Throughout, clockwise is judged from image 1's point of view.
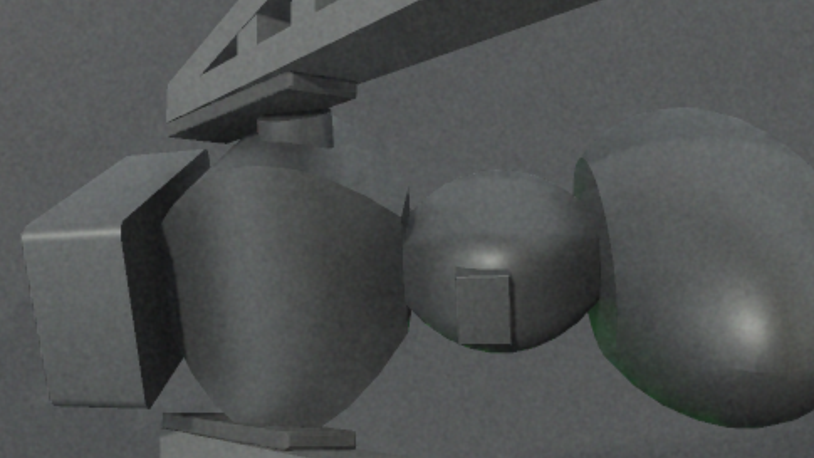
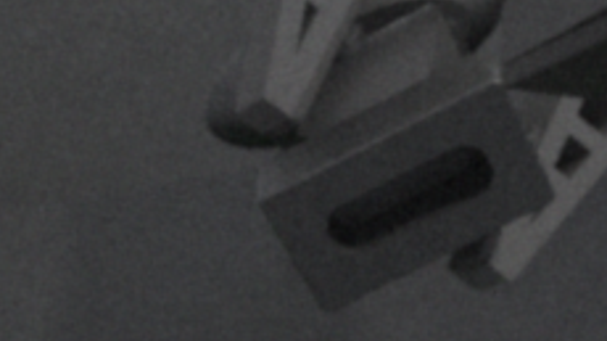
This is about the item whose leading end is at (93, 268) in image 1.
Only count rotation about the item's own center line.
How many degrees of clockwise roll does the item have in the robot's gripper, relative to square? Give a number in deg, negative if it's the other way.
-23.6

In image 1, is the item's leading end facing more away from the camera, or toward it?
Away

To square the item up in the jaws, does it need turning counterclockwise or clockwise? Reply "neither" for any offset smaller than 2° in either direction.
Clockwise
